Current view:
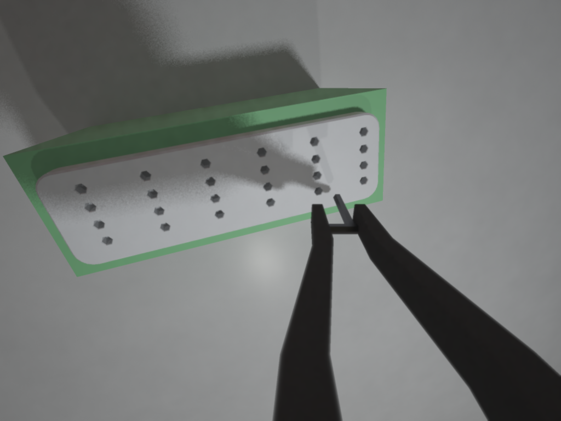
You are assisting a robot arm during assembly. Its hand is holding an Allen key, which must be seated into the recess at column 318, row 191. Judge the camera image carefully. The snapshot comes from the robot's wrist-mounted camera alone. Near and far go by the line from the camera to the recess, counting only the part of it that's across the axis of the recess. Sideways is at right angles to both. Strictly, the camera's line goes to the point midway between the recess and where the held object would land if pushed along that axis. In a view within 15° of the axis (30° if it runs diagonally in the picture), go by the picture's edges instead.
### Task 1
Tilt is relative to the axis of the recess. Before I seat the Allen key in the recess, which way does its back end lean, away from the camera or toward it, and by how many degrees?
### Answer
Toward the camera, by 9.1 degrees.
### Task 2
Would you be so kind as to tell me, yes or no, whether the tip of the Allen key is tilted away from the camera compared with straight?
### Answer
Yes
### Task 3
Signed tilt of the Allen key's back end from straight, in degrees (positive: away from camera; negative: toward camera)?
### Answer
-9.1°
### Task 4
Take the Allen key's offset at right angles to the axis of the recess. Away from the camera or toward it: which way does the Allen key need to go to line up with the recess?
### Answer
toward
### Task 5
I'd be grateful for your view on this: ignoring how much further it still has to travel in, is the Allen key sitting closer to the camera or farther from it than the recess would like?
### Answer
farther
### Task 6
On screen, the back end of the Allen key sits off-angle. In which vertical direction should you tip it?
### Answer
Up
